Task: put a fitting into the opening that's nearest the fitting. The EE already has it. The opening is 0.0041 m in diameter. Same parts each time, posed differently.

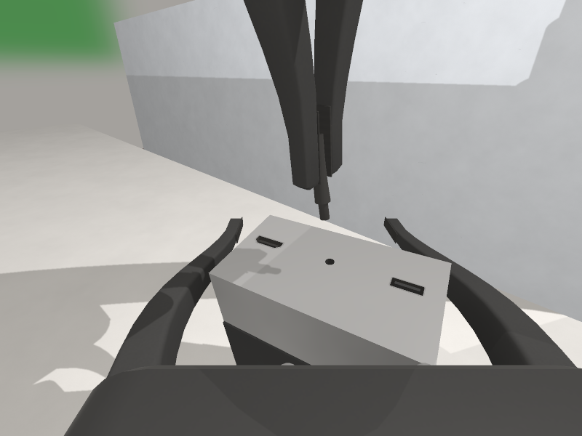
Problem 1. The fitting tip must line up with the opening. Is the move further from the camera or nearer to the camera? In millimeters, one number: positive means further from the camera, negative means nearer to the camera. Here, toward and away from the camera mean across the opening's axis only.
7
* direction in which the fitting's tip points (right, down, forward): [0.16, 0.91, 0.39]

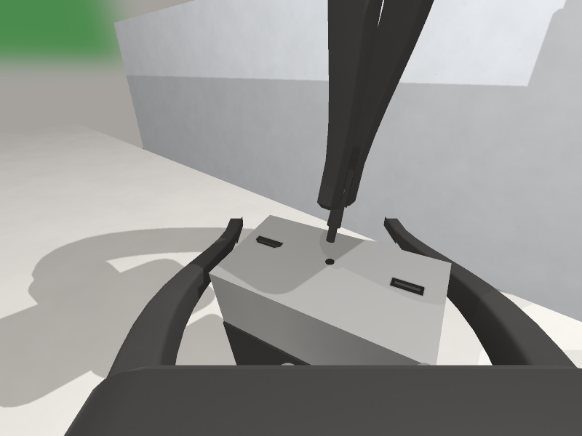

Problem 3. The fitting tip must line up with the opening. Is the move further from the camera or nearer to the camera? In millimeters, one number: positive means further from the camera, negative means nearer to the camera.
0
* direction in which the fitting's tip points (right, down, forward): [-0.17, 0.94, 0.31]

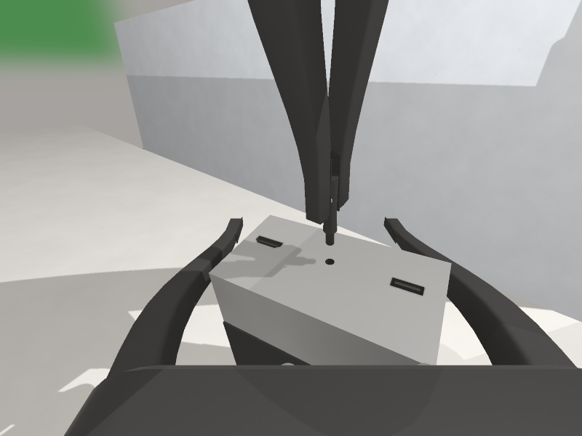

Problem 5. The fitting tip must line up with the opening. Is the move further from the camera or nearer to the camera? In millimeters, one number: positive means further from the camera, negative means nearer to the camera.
0
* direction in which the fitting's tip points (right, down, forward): [0.07, 0.83, 0.55]

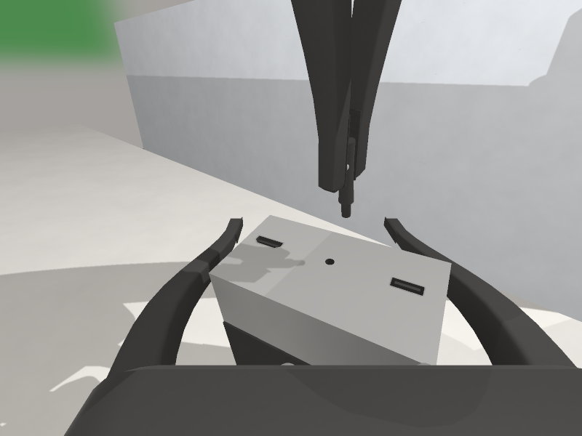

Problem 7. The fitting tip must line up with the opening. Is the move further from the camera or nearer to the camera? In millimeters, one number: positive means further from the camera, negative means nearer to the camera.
1
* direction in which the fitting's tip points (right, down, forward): [0.11, 0.79, 0.60]

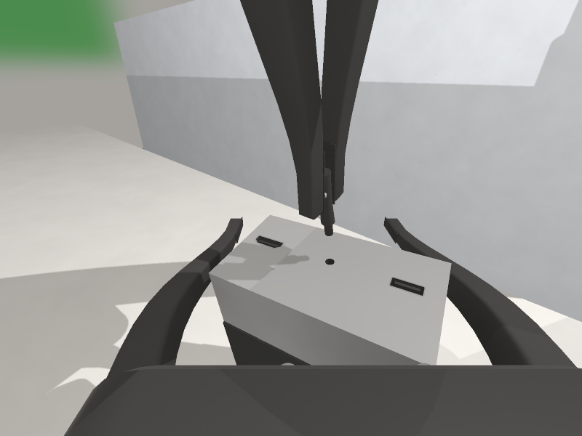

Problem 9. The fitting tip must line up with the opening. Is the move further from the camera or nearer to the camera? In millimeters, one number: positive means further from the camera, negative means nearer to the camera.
-2
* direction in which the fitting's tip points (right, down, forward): [0.16, 0.75, 0.64]

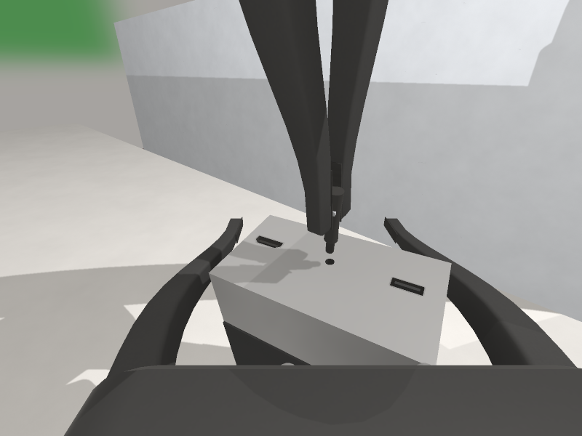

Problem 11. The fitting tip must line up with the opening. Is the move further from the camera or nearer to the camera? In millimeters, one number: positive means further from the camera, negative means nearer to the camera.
1
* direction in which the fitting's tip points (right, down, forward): [0.01, 0.78, 0.63]

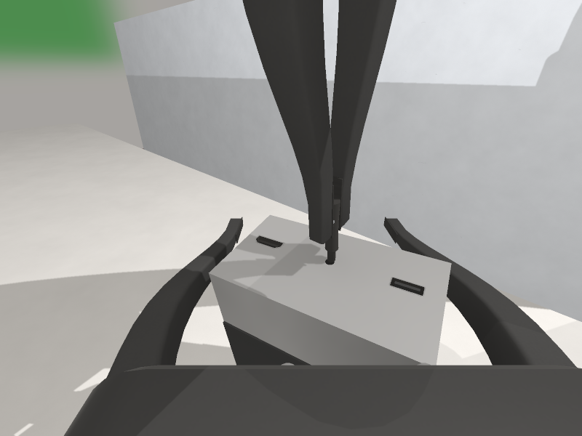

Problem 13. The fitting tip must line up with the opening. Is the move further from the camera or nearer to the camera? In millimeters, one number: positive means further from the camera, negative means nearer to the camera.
-1
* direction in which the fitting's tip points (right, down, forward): [0.06, 0.83, 0.56]

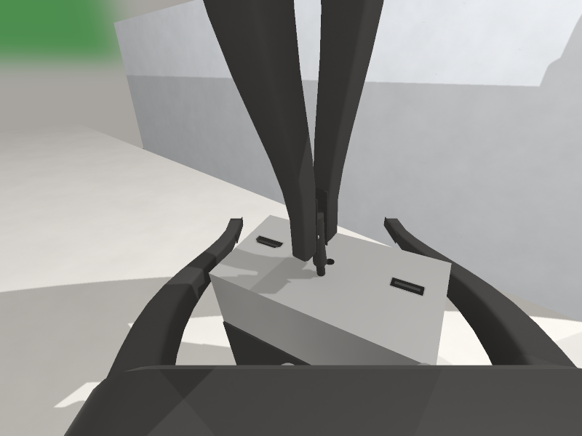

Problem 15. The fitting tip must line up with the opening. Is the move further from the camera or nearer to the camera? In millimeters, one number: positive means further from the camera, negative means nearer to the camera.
7
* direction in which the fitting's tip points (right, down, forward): [0.13, 0.81, 0.58]
